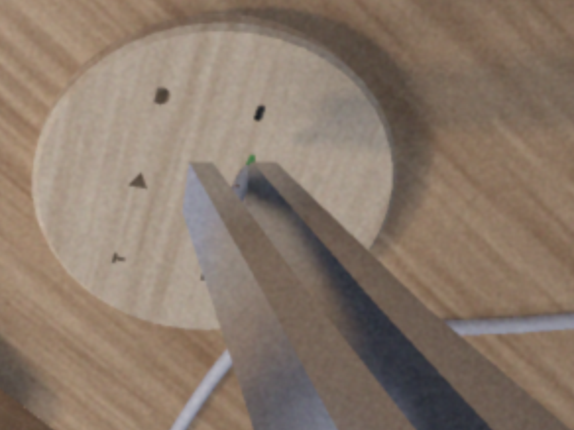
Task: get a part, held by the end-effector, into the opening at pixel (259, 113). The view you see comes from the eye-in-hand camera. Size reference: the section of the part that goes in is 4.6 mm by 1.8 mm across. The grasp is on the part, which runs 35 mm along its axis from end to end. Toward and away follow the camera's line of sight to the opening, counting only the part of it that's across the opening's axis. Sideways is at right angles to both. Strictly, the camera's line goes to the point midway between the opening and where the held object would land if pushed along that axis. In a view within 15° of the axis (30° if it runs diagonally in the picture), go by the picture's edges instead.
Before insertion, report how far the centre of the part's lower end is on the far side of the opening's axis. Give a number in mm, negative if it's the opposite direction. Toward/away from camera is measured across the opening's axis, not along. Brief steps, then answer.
Tip at (251, 160), opening at (259, 113)
Gap along the axis ≈ 11.7 mm
Pushed straight in, it lands at (244, 143)
Its miss has a component of 22.2 px away from the camera
Scale that way ≈ 3.03 px/mm
Offset = 22.2 / 3.03 = 7.3 mm
Final answer: 7.3

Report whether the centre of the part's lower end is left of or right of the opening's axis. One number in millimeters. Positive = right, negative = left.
-7.3

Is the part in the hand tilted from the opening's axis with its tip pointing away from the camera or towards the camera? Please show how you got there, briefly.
Tip at (251, 160)
20 mm back along its center line: (239, 189)
If it were straight, that would be at (266, 196)
The difference has a component of 13.3 px towards the camera
At about 3.37 px/mm, that's 13.3 / 3.37 = 3.9 mm
Its rear end leans asin(3.9 / 20) = 11° that way, so its tip points away from the camera
Final answer: Away

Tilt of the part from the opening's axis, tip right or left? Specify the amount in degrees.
Right, 16°
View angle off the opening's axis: 26°
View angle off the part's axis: 24°
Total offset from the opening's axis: 10.3 mm
